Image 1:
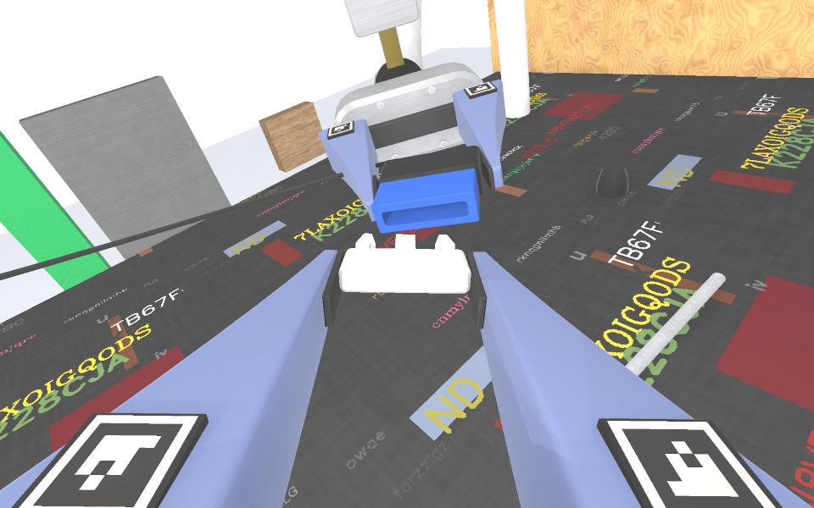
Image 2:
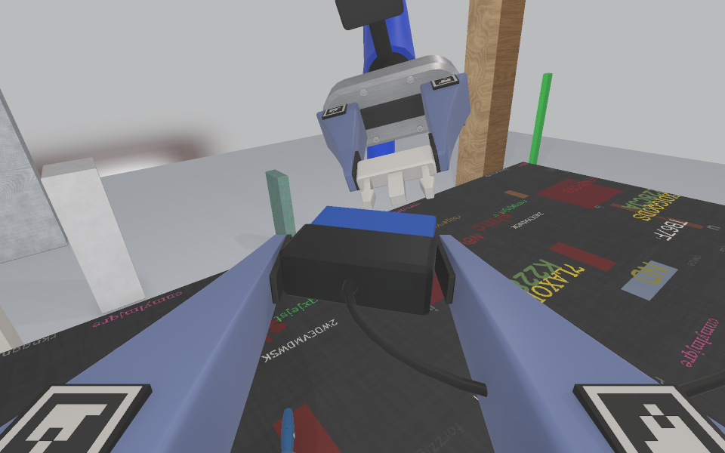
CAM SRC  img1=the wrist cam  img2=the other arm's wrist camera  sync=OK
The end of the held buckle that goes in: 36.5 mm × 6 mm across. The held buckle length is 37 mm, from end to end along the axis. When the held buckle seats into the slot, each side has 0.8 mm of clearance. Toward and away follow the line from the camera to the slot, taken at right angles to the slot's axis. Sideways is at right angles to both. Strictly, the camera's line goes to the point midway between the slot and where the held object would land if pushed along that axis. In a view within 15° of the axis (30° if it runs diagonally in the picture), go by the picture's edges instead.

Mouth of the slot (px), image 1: (424, 214)
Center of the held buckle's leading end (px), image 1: (405, 241)
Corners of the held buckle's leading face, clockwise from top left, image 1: (363, 233), (447, 234), (447, 249), (363, 247)
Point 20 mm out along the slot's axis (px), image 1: (419, 242)
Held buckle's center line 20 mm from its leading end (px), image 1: (405, 260)
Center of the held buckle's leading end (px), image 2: (398, 200)
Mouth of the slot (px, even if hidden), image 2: (378, 227)
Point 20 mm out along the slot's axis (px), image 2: (387, 209)
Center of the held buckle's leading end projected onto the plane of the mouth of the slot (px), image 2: (389, 220)
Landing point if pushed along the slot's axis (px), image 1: (413, 208)
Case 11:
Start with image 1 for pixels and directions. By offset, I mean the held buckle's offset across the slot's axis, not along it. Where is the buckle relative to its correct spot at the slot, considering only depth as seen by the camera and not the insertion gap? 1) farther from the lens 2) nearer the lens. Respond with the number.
2
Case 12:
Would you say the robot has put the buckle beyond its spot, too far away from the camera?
No
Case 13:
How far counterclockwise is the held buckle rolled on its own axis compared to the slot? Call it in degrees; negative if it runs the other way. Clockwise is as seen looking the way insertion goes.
-14
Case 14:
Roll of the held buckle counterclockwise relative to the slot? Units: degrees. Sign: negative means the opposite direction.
-14
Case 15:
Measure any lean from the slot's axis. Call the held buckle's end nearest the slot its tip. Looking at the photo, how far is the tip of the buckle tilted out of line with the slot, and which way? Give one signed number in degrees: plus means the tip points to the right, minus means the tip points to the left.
-5°
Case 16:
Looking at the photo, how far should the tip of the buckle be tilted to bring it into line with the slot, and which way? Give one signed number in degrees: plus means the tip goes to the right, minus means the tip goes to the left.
5°
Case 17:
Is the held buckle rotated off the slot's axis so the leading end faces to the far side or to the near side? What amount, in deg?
20 deg to the far side
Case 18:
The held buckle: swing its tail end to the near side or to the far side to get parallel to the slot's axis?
Far side
